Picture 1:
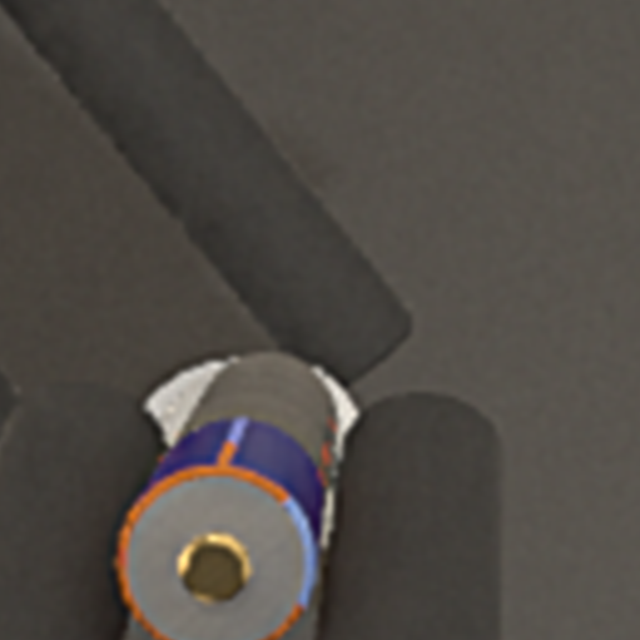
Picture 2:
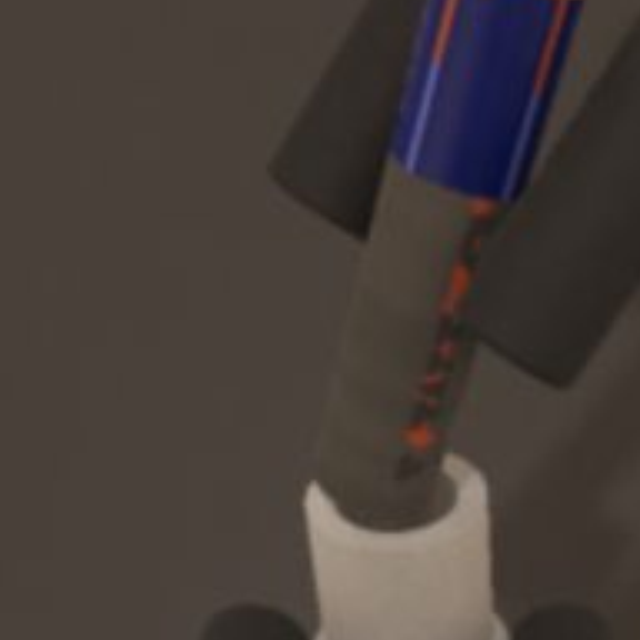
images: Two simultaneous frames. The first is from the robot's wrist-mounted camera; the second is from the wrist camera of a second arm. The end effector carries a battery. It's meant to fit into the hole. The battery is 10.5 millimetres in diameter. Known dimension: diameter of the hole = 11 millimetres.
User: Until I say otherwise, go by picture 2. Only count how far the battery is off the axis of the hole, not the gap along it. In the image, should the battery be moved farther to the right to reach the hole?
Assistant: Yes
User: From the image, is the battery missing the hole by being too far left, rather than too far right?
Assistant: Yes
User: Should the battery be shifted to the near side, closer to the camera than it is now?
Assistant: No
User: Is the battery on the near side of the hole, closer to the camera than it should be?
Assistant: Yes
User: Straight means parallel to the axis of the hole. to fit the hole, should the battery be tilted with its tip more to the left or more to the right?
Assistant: right
